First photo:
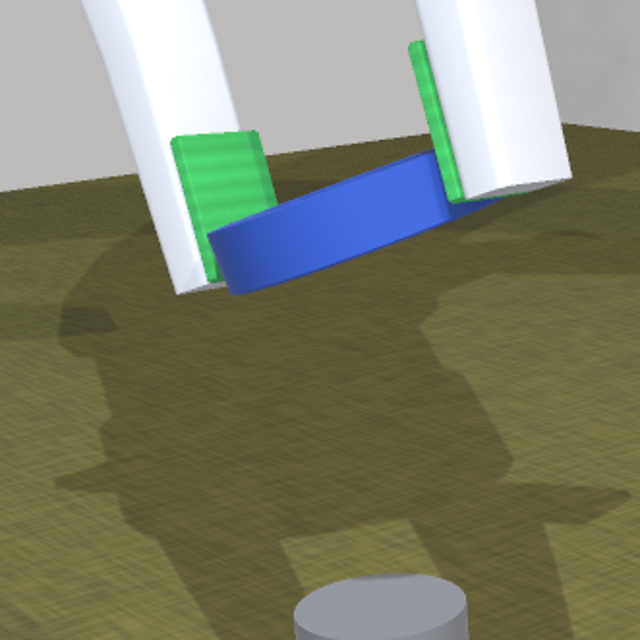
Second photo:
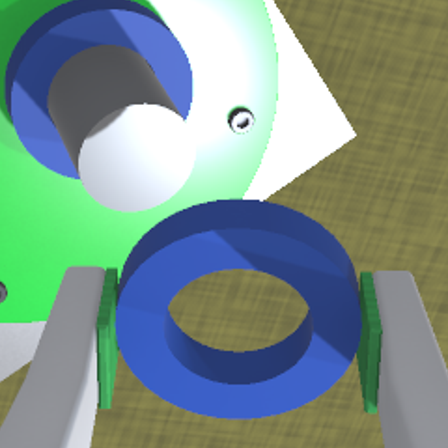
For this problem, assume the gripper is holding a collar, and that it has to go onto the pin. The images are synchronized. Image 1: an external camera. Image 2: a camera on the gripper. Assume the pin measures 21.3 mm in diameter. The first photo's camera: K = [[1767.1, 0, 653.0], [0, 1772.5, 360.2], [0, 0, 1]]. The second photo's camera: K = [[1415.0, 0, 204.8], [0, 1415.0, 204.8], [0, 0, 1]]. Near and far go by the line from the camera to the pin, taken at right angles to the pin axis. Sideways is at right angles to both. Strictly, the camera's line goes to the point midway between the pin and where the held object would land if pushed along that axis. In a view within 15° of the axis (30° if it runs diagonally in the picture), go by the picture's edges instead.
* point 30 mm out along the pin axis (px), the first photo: (363, 372)
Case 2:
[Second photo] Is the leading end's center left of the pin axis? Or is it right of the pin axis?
right
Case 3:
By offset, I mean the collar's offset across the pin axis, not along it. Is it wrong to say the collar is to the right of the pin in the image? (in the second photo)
No
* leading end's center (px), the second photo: (238, 296)
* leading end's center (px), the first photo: (377, 240)
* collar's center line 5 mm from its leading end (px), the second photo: (238, 317)
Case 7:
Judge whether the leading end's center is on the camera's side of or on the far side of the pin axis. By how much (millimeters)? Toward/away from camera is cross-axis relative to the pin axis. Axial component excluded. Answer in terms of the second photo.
far side, 1.6 mm
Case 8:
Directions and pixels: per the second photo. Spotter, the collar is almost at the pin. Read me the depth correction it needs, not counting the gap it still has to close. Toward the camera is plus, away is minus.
+1.6 mm
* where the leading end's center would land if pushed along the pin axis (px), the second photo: (157, 156)
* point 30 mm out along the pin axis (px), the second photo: (184, 244)
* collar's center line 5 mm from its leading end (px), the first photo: (362, 200)
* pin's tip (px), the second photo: (137, 159)
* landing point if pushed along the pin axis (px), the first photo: (403, 610)
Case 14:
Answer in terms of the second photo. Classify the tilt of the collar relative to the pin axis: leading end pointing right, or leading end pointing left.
right
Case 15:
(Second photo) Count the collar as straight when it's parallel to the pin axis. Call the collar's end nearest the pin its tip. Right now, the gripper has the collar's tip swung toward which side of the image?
Right
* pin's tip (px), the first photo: (380, 605)
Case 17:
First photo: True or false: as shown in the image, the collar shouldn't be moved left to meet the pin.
False
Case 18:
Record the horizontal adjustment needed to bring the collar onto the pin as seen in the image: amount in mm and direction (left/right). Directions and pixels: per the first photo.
2.7 mm left
